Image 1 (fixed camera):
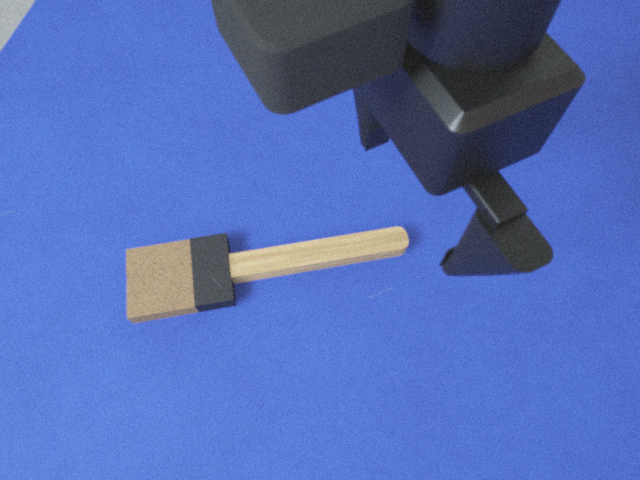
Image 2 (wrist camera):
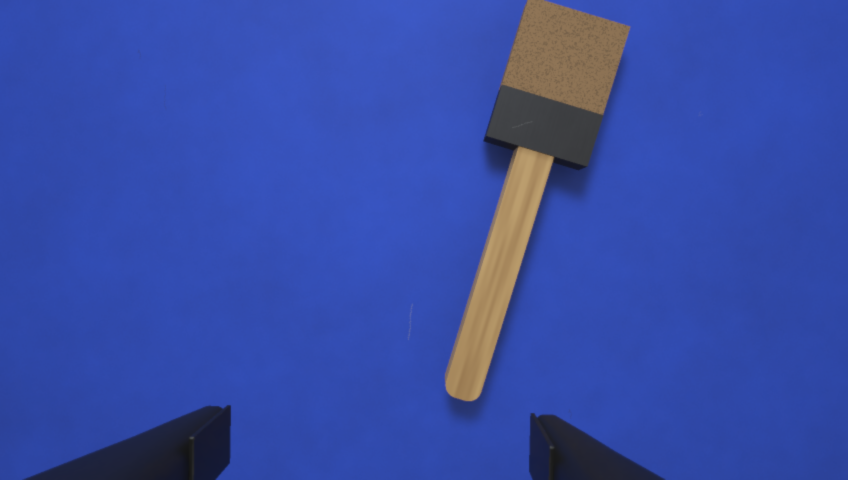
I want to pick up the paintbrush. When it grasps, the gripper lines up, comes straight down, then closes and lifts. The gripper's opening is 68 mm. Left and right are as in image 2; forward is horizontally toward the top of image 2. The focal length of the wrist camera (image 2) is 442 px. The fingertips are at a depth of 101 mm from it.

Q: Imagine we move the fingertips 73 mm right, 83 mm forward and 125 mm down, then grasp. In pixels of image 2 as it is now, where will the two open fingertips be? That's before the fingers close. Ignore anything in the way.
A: (483, 159) and (618, 161)

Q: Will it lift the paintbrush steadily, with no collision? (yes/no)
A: yes

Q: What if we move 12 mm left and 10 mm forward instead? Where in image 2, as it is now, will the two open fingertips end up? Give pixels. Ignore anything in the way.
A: (178, 388) and (476, 395)

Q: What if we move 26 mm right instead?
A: (345, 434) and (645, 442)
